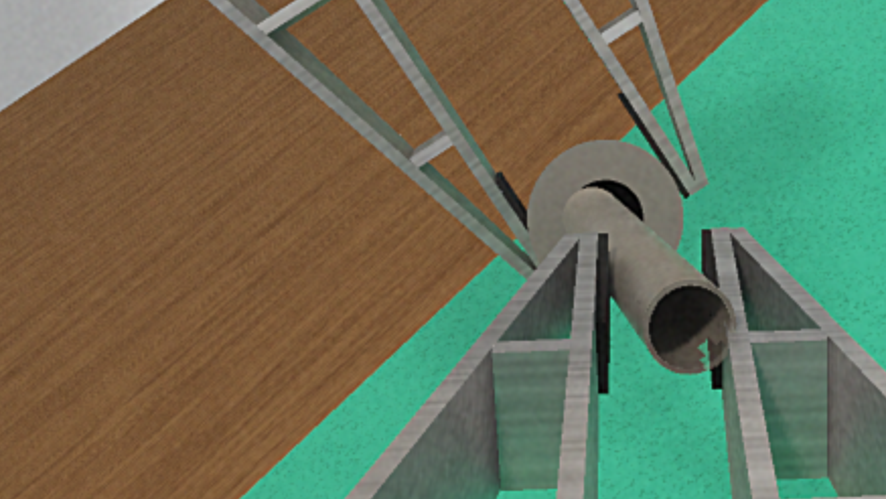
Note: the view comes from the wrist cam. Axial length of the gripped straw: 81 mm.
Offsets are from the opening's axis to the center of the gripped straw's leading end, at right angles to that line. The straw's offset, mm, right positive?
-1.7 mm

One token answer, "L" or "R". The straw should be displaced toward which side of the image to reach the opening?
R

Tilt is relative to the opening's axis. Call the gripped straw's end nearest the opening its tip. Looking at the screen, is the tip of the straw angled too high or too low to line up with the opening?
Too high

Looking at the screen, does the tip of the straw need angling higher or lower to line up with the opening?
Lower

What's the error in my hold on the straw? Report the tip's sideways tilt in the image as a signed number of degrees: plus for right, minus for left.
-8.2°

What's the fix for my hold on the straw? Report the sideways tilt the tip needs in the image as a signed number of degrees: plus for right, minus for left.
8.2°
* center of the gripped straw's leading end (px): (592, 216)
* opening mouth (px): (605, 218)
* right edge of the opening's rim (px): (643, 218)
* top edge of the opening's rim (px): (605, 179)
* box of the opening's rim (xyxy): [567, 179, 643, 256]
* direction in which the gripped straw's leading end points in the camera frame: [-0.15, 0.02, 0.99]
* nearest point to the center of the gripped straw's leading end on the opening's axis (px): (605, 218)
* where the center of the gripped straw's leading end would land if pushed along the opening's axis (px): (592, 216)
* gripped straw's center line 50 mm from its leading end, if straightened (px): (570, 226)
